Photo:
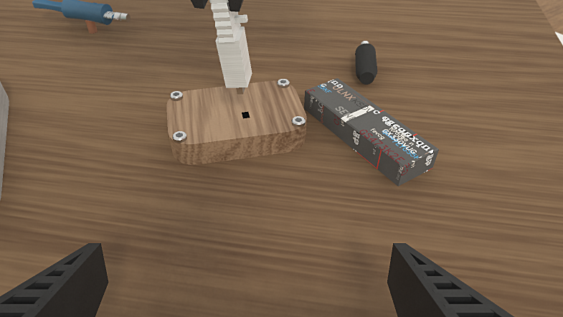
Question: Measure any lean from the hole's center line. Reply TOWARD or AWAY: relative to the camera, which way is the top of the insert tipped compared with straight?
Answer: TOWARD
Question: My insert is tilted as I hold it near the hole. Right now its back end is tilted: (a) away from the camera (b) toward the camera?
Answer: b
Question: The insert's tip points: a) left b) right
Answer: b
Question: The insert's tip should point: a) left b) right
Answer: a
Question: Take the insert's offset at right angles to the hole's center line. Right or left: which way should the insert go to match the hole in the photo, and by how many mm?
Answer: Right, 1 mm
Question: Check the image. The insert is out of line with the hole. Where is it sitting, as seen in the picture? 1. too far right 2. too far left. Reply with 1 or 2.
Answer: 2
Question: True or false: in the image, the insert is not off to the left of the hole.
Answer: False
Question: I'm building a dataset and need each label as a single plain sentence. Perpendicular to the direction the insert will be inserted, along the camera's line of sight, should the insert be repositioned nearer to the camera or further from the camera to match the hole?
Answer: It should be repositioned further from the camera.
